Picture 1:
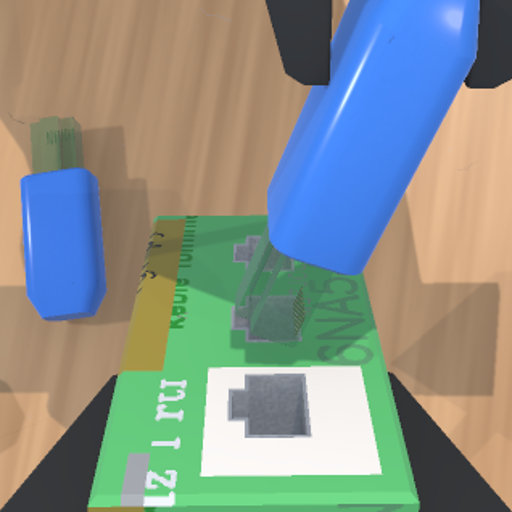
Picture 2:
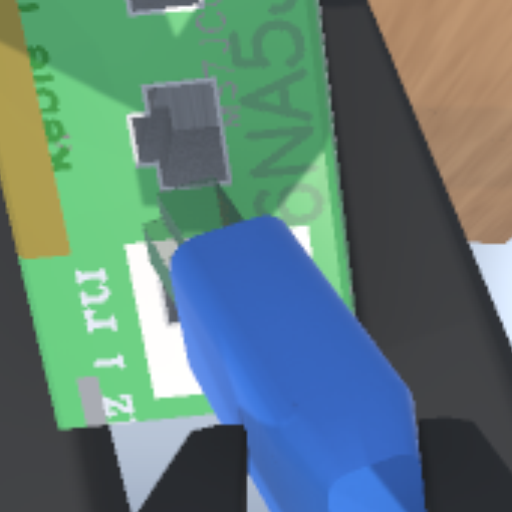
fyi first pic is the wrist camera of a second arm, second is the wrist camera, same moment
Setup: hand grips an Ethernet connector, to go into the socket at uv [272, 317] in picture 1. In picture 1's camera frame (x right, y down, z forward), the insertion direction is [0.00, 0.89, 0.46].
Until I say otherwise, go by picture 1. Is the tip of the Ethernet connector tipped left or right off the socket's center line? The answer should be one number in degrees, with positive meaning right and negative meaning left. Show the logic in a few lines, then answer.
Tip at [271, 316]
30 mm back along its center line: [358, 134]
If it were straight, that would be at [272, 113]
The difference has a component of 86.0 px right
At about 8.02 px/mm, that's 86.0 / 8.02 = 10.7 mm
Its tail end leans asin(10.7 / 30) = 21° that way, so its tip points left
=> -21
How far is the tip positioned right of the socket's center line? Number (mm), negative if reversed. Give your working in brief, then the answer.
Tip at [271, 316], socket at [272, 317]
Gap along the axis ≈ 5.6 mm
Pushed straight in, it lands at [271, 349]
Its miss has a component of 1.2 px left
Scale that way ≈ 6.71 px/mm
Offset = 1.2 / 6.71 = 0.2 mm
=> -0.2
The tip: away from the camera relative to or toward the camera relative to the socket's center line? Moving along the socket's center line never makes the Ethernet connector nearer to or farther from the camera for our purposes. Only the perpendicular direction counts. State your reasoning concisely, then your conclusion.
Picture 1: tip at [271, 316], socket at [272, 317]
Picture 2: tip at [192, 227], socket at [187, 135]
Let g be the gap along the axis, d the offset away from picture 1's camera, and s the offset to the right in picture 1
s ≈ -0.2 mm
In picture 1 it looks 0.1 mm out along the axis: 0.85 g + 0.53 d = 0.1
In picture 2 it looks 10.0 mm out along the axis: 0.44 g - 0.87 d - 0.23 s = 10.0
Solving: g = 5.5 mm, d = -8.7 mm
=> toward
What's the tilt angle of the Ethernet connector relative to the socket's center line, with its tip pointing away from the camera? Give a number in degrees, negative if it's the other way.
+4
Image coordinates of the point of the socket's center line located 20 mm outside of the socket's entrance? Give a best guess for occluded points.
[273, 198]
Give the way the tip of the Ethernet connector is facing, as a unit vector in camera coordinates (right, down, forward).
[-0.35, 0.80, 0.49]
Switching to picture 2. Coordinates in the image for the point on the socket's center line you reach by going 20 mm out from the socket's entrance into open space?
[175, 221]
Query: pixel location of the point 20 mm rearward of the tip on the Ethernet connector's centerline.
[253, 322]
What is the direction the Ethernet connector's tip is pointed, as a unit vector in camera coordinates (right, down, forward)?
[-0.39, -0.47, 0.79]
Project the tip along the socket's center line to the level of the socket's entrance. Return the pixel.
[195, 203]
